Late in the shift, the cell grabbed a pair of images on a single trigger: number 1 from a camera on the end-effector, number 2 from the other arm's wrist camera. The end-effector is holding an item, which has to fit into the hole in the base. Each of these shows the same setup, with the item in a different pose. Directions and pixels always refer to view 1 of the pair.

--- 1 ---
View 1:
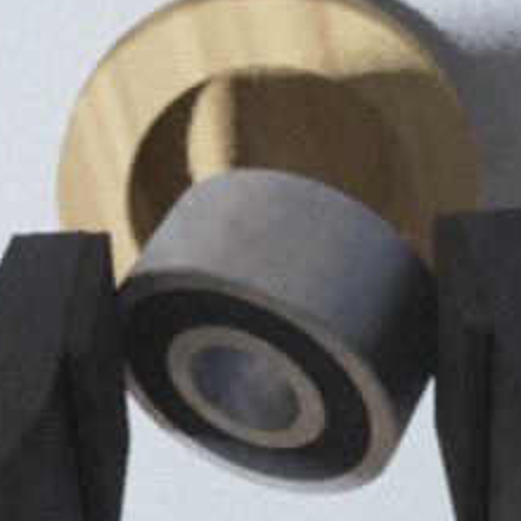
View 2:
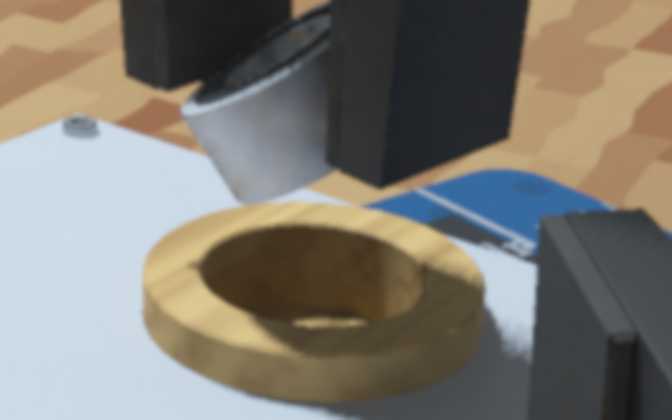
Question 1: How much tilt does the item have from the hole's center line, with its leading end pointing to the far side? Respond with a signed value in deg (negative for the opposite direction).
-22
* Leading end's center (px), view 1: [303, 288]
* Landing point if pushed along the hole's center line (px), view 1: [296, 209]

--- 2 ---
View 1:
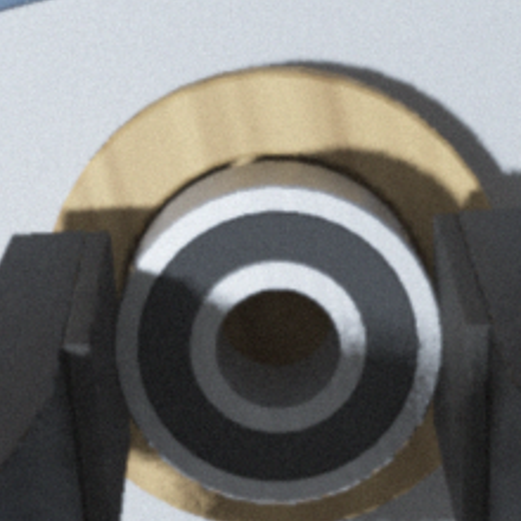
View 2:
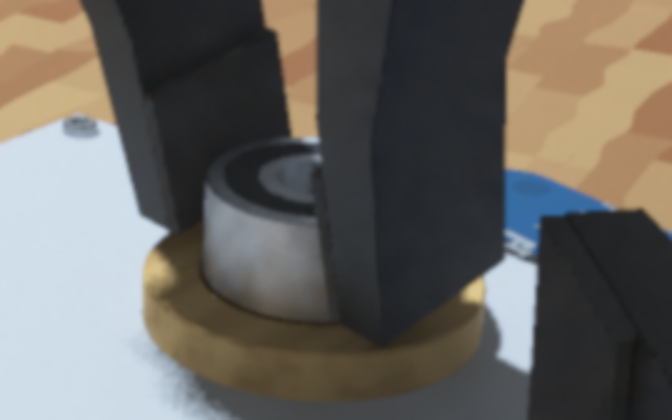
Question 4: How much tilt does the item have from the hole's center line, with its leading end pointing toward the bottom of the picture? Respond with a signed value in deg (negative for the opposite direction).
0
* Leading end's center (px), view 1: [276, 310]
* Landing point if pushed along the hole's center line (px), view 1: [276, 310]

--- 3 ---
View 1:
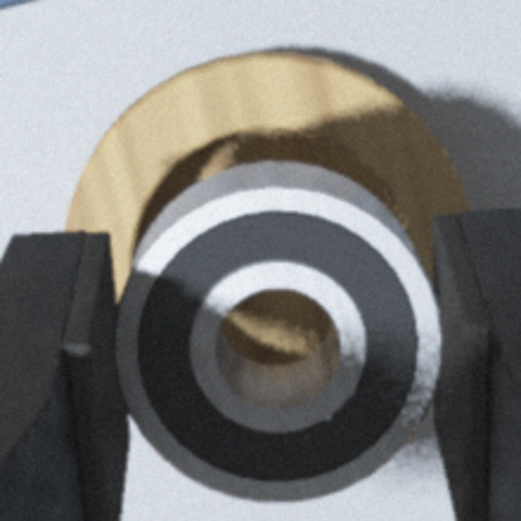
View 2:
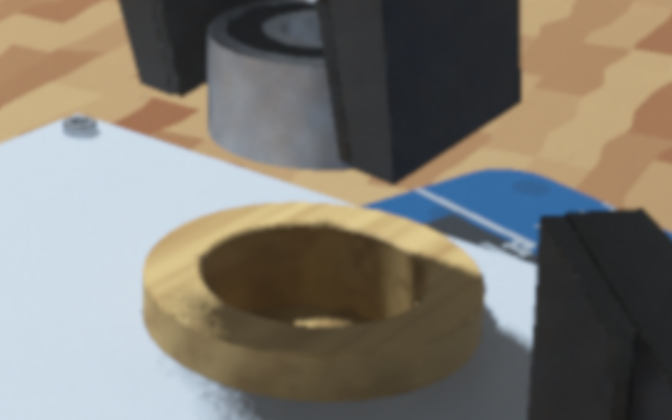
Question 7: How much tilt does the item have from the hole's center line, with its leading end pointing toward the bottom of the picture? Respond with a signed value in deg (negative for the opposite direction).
0
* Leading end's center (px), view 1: [276, 310]
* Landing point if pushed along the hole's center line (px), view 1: [267, 265]
